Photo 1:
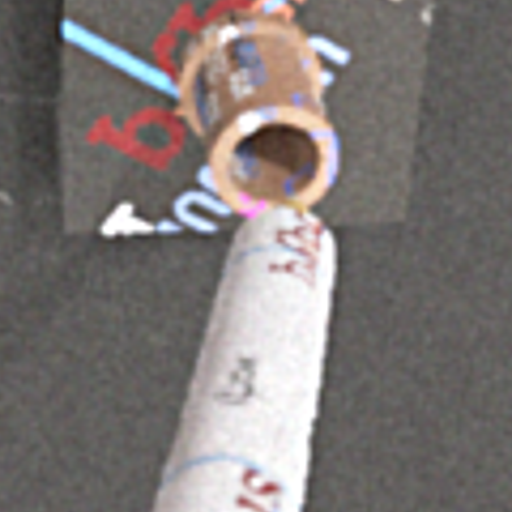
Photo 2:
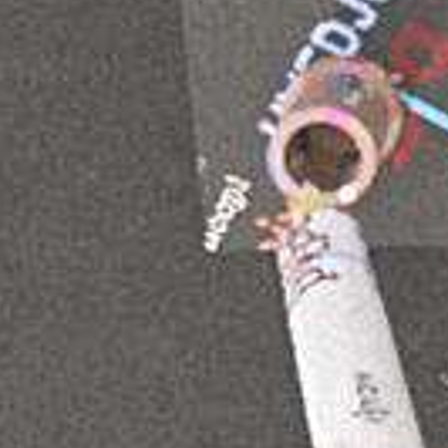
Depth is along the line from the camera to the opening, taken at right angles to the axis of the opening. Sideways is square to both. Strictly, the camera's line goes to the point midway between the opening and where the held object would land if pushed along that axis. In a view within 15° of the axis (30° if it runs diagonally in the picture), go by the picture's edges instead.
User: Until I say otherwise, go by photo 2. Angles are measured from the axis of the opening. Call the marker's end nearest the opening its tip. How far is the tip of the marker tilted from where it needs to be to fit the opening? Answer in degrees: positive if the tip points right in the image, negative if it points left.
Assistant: -17.3°
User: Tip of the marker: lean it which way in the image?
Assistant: Right
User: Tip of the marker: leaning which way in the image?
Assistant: Left
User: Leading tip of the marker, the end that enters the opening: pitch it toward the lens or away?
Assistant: Away
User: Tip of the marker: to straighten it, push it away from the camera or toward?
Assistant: Away
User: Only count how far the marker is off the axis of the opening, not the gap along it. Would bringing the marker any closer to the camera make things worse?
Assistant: No
